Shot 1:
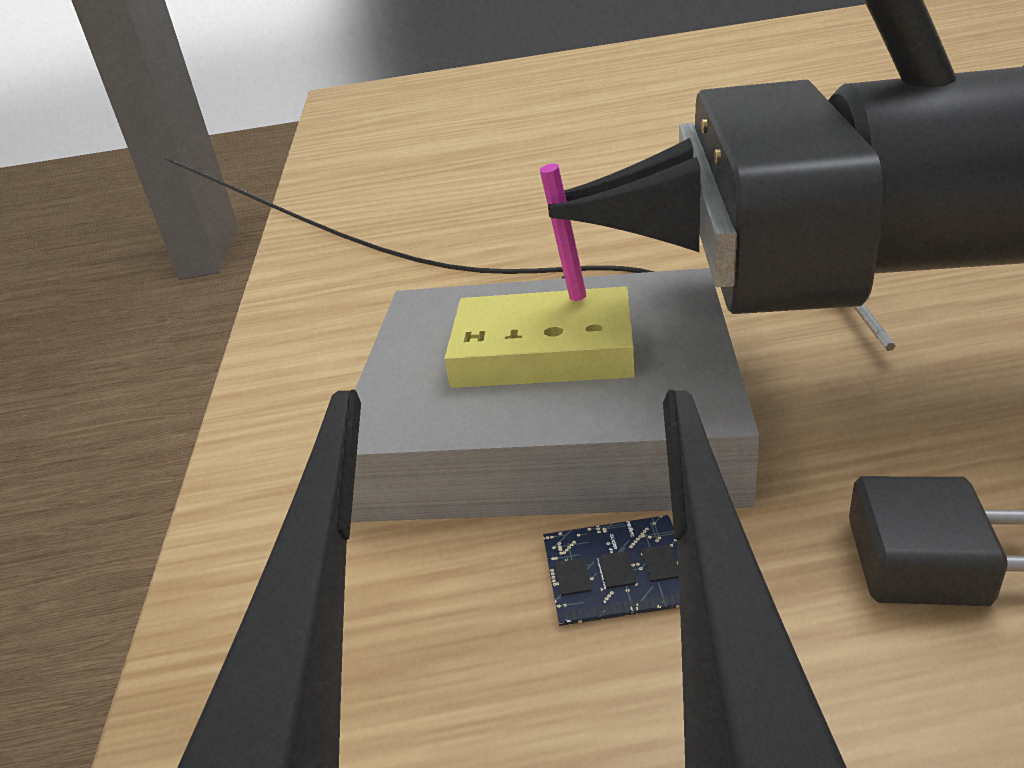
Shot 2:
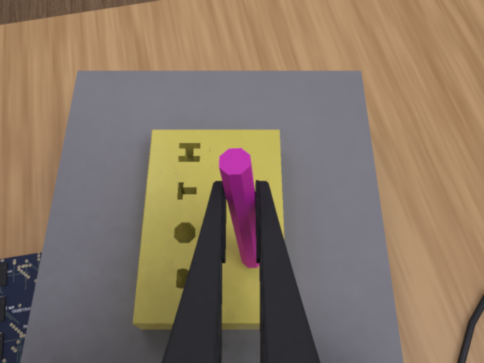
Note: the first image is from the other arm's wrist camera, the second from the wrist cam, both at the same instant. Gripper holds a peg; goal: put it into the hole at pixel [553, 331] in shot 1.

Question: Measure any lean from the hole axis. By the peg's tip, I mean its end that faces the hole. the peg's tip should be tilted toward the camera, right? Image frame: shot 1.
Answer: yes
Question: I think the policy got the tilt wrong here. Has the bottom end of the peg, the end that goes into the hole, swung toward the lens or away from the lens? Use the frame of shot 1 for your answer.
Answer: away
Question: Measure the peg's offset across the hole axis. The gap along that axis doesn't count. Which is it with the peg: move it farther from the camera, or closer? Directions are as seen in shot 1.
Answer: Move it closer to the camera, 21 mm.
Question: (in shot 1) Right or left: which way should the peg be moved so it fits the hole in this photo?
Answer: left
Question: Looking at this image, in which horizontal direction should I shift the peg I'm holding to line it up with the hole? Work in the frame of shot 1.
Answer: To the left.
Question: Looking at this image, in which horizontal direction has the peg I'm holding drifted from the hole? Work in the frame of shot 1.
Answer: To the right.
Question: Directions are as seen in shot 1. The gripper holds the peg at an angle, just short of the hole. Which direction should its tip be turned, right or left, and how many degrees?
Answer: Left, 6.9 degrees
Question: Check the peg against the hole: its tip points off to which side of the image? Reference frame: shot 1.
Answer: Right
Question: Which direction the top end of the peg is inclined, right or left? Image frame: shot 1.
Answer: It is inclined to the left.
